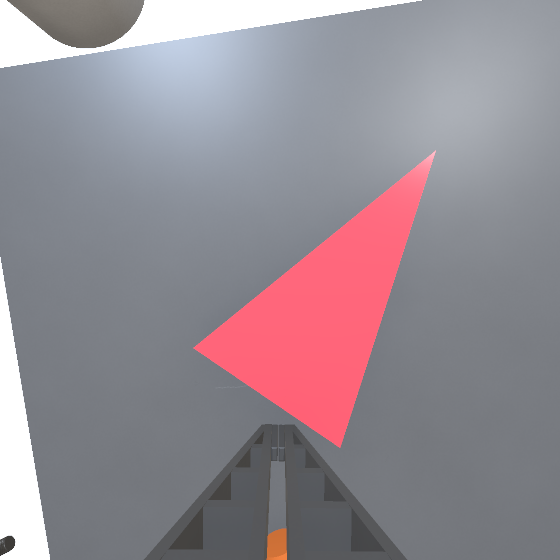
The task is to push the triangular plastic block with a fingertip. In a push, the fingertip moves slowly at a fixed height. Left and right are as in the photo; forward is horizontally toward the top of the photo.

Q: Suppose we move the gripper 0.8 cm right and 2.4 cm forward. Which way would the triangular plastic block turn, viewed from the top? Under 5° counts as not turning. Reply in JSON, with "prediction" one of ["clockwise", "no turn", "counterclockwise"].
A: {"prediction": "no turn"}

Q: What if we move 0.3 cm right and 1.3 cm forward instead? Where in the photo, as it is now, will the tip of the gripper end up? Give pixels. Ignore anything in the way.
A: [286, 398]
